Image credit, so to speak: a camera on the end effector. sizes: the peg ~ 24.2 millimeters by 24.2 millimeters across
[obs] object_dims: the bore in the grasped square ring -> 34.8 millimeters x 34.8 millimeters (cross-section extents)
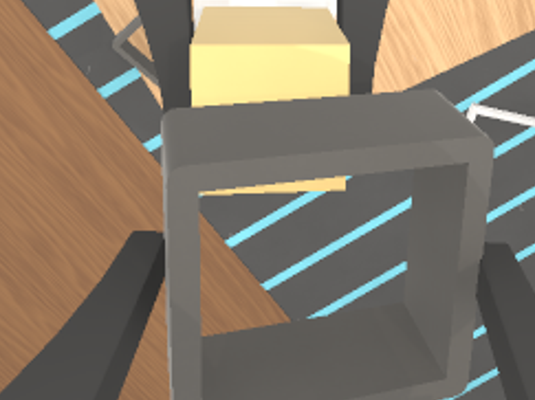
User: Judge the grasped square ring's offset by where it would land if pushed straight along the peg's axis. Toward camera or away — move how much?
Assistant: 15.7 mm toward the camera.

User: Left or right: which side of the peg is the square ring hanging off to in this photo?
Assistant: right

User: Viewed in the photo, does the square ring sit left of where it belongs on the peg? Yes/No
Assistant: No

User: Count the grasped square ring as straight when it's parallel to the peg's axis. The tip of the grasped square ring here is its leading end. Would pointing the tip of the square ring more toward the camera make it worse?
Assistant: Yes

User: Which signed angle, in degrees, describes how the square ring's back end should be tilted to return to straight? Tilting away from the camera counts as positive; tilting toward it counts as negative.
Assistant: -5.8°

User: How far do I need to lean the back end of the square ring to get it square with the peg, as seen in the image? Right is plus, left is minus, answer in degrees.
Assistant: -8.4°
